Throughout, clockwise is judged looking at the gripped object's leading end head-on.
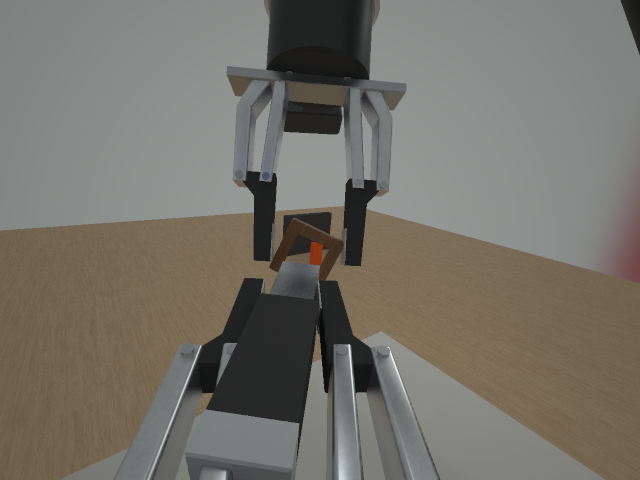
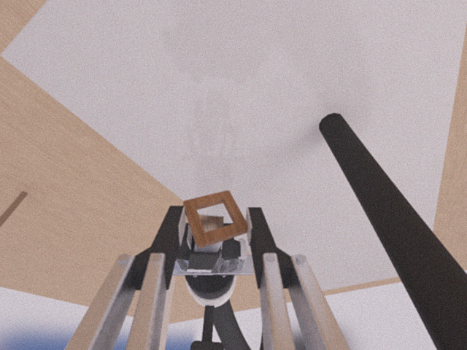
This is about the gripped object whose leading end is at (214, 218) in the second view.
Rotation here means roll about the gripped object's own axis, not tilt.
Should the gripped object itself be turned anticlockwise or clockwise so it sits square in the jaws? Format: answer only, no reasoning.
Anticlockwise
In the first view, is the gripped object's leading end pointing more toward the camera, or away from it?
Toward
